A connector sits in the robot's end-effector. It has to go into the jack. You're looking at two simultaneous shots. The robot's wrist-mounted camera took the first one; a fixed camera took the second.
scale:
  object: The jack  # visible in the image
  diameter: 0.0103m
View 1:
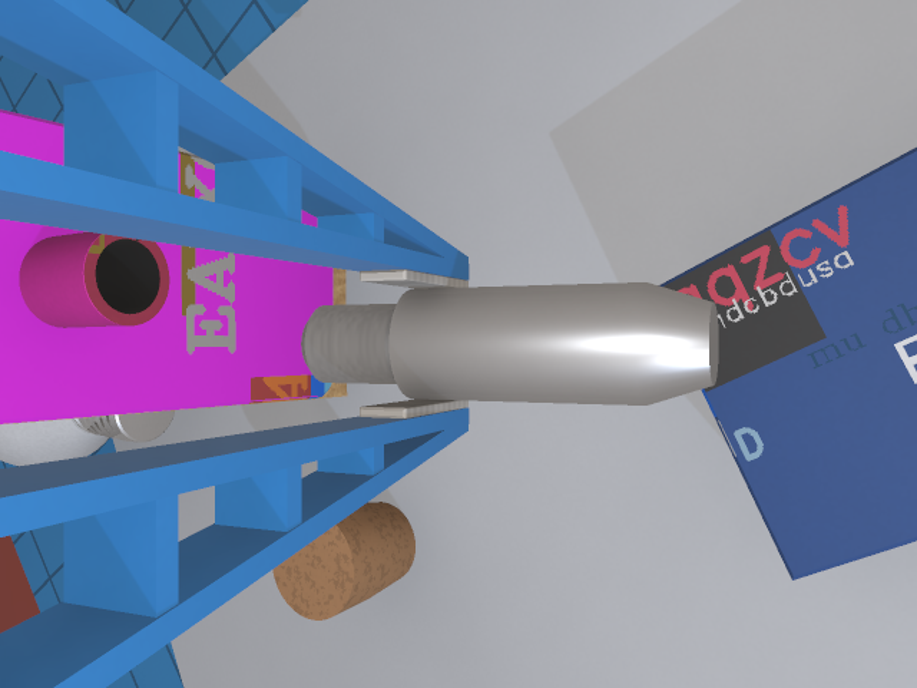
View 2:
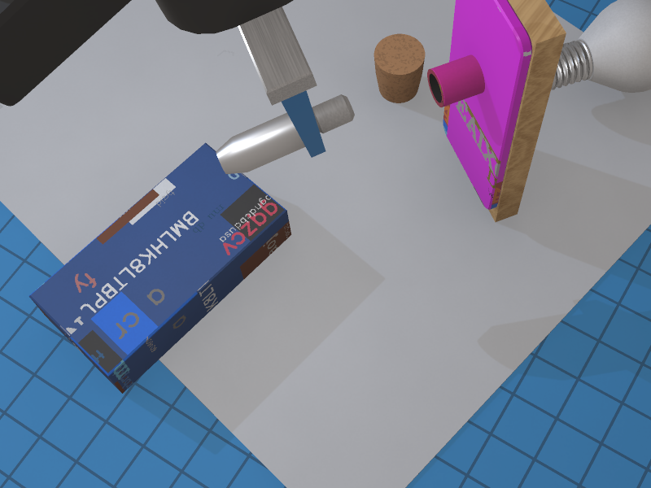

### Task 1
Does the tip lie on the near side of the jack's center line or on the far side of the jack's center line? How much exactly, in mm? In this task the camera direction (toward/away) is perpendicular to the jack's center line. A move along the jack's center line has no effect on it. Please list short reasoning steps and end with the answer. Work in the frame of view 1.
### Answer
View 1: tip at [316, 343], jack at [128, 276]
View 2: tip at [350, 105], jack at [435, 88]
Let g be the gap along the axis, d the offset away from view 1's camera, and s the offset downward in view 1
s ≈ 10.1 mm
In view 1 it looks 21.2 mm out along the axis: 0.6 g + 0.8 d - 0.05 s = 21.2
In view 2 it looks 29.3 mm out along the axis: 0.96 g + 0.22 d + 0.17 s = 29.3
Solving: g = 27.2 mm, d = 6.7 mm
=> 6.7 mm to the far side
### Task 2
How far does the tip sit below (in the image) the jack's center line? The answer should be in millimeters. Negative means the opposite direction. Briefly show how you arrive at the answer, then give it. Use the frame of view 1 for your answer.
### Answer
Tip at [316, 343], jack at [128, 276]
Gap along the axis ≈ 27.2 mm
Pushed straight in, it lands at [174, 346]
Its miss has a component of 71.6 px toward the bottom of the picture
Scale that way ≈ 7.11 px/mm
Offset = 71.6 / 7.11 = 10.1 mm
=> +10.1
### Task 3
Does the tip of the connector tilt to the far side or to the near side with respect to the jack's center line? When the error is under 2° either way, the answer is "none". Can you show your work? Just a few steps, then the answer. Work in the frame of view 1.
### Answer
If it were straight, the connector would be seen about 48° from end-on
It's seen about 57° from end-on
Its back end leans 57 - 48 = 9° to the far side, so its tip points to the near side
=> near side
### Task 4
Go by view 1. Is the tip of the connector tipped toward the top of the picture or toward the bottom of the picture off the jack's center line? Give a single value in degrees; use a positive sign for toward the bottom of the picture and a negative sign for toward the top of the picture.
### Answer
-1
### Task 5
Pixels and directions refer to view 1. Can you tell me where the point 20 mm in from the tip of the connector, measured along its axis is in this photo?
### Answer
[460, 343]
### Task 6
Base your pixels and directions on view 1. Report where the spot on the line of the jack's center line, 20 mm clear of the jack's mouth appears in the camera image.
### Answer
[231, 267]
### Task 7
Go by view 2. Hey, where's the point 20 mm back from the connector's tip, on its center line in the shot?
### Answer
[297, 129]
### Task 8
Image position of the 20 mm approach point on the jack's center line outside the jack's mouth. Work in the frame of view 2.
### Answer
[380, 107]
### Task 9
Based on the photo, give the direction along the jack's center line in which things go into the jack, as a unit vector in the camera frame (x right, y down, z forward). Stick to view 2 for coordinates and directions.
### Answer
[0.93, -0.34, 0.12]
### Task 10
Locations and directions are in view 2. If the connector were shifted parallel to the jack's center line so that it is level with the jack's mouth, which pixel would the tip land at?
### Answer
[423, 80]
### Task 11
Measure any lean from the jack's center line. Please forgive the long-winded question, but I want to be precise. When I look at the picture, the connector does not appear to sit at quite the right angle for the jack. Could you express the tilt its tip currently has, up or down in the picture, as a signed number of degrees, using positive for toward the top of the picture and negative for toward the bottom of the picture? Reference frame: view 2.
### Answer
+4°
